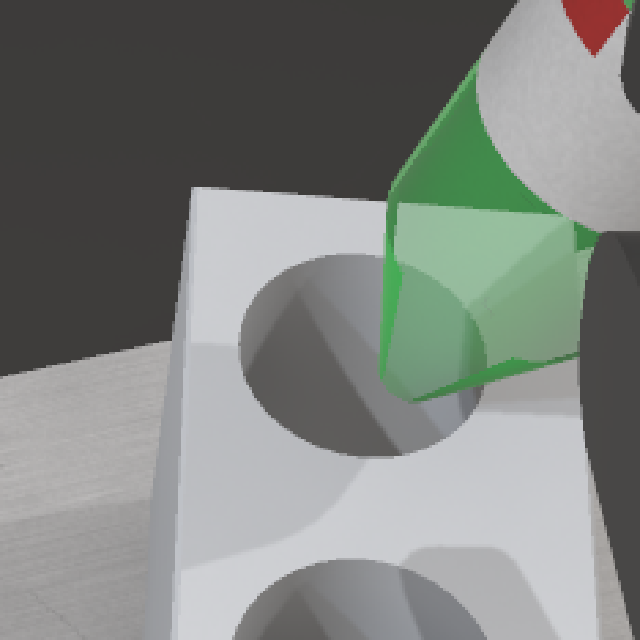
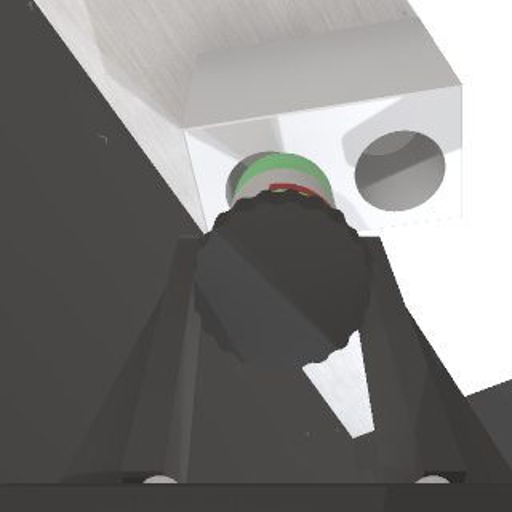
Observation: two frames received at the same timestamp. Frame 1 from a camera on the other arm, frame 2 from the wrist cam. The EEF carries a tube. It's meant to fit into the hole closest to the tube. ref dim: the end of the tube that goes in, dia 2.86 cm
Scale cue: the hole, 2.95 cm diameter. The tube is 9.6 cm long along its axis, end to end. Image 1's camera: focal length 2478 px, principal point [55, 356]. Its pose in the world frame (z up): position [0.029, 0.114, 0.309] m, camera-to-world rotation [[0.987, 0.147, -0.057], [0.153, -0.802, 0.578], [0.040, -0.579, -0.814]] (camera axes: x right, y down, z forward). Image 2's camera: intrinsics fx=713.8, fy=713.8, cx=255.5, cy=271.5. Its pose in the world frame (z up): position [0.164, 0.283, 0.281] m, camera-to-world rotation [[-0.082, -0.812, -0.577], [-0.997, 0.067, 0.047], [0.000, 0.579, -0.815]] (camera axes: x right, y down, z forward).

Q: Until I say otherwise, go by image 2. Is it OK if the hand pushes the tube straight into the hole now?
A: No. Tilt the tube's rear end 16 degrees away from the camera, pivoting on its leading end. Shift the tube 5 mm left and 5 mm away from the camera. Then slide it straight in.
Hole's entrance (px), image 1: [362, 353]
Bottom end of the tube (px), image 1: [407, 376]
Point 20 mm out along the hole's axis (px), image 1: [388, 248]
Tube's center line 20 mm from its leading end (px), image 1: [484, 278]
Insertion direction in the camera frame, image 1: [-0.04, 0.58, 0.81]
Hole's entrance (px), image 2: [269, 191]
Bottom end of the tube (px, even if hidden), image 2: [284, 182]
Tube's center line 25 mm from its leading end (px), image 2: [283, 201]
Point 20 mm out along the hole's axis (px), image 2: [270, 223]
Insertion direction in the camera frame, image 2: [0.00, -0.58, 0.82]
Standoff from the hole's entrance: 4 mm
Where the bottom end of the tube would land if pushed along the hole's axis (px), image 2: [284, 177]
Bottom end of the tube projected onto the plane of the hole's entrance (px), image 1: [402, 394]
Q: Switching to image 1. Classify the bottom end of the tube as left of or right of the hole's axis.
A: Right
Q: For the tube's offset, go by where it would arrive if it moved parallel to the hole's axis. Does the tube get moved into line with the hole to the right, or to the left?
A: left
